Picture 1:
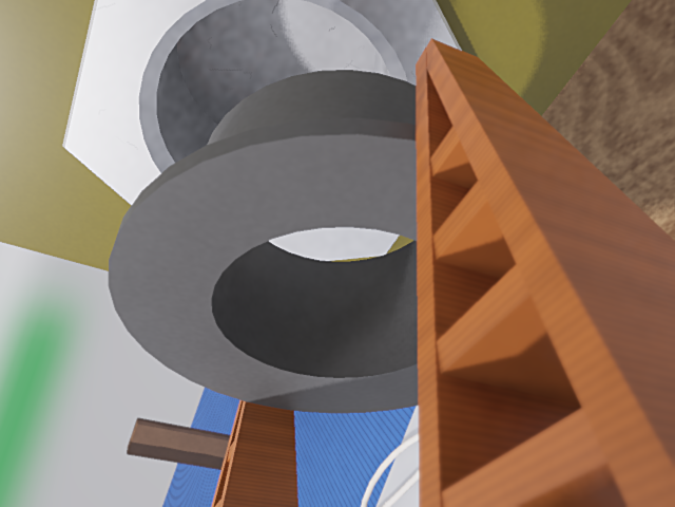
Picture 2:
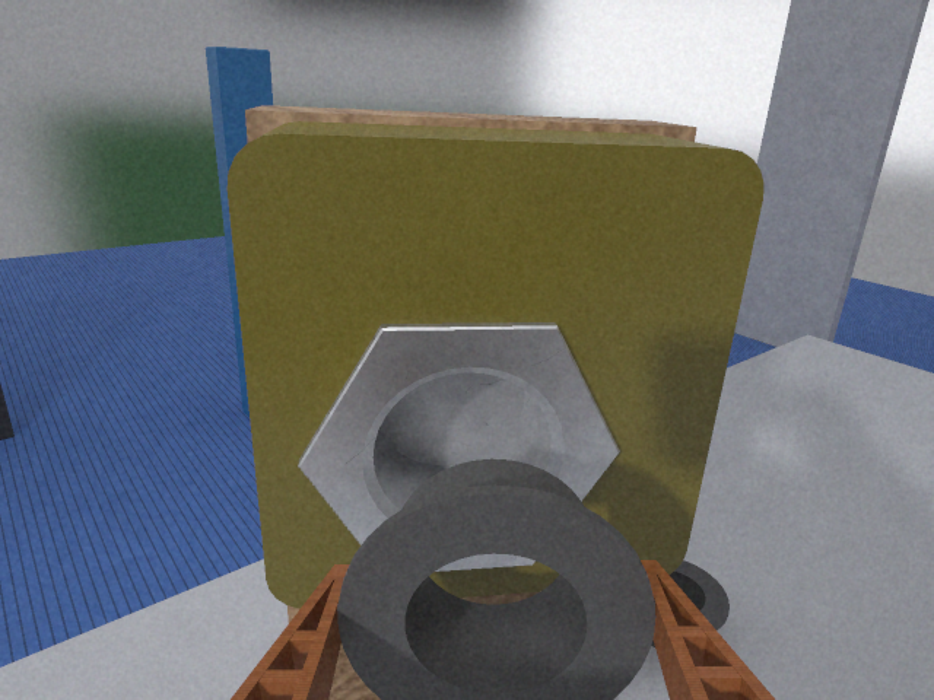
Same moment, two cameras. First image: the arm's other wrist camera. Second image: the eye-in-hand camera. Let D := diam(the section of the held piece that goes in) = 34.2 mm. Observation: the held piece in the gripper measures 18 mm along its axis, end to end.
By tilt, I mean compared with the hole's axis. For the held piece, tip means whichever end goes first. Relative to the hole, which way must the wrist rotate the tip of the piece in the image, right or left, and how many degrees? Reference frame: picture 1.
Left, 5.0 degrees

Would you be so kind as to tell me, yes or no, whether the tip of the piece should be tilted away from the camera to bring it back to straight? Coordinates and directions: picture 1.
Yes

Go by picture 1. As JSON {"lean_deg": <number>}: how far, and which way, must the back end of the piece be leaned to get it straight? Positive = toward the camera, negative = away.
{"lean_deg": 8.2}

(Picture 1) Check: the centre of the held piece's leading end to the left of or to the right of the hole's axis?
Right

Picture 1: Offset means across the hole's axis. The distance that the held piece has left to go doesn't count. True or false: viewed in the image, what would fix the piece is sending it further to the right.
False

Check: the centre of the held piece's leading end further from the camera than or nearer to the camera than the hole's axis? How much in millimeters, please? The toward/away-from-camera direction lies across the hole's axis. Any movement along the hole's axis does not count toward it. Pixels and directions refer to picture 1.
1 mm further

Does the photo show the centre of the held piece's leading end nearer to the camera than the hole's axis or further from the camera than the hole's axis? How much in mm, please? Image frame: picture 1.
1 mm further

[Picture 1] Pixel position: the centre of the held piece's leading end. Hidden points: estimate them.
(340, 193)

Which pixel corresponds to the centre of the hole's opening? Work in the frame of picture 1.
(278, 127)

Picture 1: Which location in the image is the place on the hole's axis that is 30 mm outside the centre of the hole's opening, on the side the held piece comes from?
(280, 268)

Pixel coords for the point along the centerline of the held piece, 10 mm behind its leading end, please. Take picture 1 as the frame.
(341, 254)

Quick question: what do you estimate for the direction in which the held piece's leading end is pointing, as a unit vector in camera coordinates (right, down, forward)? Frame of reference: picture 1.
[0.00, -0.76, 0.65]

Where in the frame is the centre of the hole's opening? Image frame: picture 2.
(465, 459)

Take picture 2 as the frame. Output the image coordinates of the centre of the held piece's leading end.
(493, 544)

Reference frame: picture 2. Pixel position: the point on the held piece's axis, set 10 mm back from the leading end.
(494, 586)

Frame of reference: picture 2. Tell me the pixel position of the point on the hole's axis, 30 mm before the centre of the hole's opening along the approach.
(494, 570)

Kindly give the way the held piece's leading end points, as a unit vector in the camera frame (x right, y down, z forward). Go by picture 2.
[0.02, -0.38, 0.93]

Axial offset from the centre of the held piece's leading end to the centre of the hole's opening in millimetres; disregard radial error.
16 mm

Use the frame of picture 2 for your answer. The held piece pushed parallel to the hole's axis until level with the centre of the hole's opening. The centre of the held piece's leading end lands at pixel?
(478, 490)

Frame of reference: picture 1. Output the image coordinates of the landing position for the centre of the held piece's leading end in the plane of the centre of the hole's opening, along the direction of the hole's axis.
(331, 129)

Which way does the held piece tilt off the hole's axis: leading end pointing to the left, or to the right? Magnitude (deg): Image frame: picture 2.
9.1° right

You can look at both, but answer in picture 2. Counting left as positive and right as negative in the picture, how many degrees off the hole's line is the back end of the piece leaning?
9.1°
